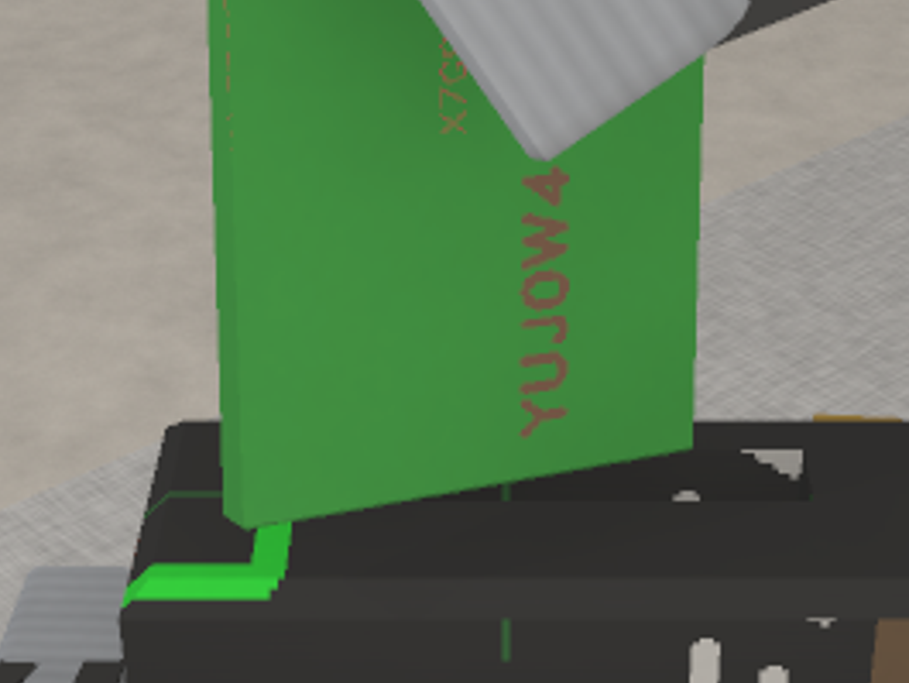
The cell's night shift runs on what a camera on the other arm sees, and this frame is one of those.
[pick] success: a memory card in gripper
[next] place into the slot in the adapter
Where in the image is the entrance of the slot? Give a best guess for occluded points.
[539, 474]

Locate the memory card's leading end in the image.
[470, 483]

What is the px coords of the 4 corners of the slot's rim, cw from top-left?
[274, 449], [803, 449], [813, 501], [266, 500]

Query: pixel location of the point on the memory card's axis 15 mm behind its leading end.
[470, 164]

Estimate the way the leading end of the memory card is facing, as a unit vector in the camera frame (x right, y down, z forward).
[-0.01, 0.96, 0.27]

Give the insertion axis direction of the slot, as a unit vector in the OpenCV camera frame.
[-0.01, 0.85, 0.53]

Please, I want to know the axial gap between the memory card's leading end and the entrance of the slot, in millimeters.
2.4 mm

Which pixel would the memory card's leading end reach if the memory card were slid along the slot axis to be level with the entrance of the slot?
[470, 525]

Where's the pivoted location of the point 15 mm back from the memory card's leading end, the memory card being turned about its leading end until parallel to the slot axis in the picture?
[467, 195]

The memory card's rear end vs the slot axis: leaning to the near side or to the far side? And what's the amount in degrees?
far side, 16.7°

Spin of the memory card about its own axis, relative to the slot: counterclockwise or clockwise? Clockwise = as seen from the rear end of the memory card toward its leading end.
counterclockwise

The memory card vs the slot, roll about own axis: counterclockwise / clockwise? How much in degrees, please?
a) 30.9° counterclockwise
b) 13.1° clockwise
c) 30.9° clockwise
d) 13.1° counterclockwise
a

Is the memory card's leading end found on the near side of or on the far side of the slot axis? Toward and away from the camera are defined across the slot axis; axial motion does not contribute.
near side

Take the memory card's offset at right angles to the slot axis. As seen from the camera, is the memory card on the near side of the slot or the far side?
near
